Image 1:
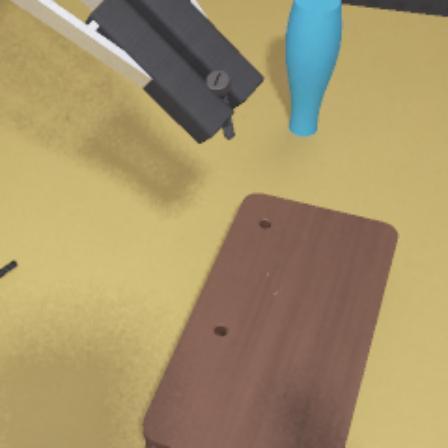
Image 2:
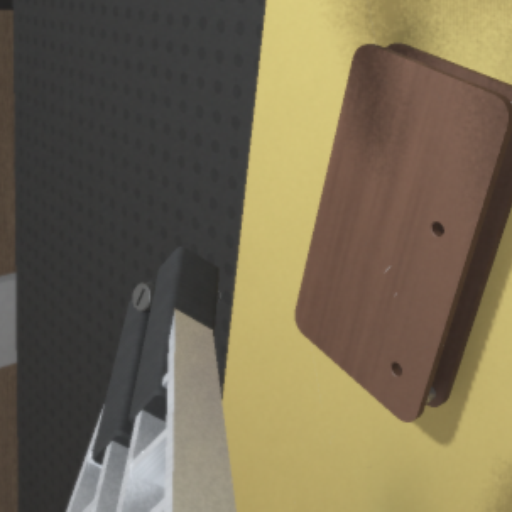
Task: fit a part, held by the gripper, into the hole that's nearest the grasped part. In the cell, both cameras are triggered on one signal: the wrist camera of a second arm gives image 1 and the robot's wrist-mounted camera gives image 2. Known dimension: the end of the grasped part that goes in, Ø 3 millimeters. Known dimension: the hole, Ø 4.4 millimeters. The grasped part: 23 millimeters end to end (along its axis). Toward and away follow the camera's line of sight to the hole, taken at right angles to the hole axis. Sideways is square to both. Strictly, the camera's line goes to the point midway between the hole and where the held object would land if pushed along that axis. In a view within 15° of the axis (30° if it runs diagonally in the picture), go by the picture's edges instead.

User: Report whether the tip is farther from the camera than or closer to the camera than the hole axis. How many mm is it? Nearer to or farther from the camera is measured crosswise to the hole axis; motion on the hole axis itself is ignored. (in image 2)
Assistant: Farther, 0.8 mm
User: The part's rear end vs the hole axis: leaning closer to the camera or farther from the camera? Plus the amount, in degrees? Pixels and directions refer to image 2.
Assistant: Closer, 15 degrees
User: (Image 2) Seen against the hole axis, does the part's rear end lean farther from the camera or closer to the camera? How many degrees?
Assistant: Closer, 15 degrees
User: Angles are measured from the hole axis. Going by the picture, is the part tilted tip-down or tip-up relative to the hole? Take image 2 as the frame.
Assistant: tip-down
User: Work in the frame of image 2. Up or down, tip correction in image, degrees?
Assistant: Up 11°
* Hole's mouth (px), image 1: (220, 330)
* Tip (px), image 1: (229, 135)
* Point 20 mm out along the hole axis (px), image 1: (222, 291)
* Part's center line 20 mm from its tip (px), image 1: (219, 88)
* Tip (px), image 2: (217, 297)
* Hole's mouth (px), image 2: (437, 229)
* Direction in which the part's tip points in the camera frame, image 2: [0.64, 0.20, 0.74]
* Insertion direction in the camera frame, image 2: [0.77, -0.07, 0.64]
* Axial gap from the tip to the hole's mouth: 83.4 mm
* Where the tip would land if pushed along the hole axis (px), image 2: (435, 230)
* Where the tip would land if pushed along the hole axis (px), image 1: (223, 329)
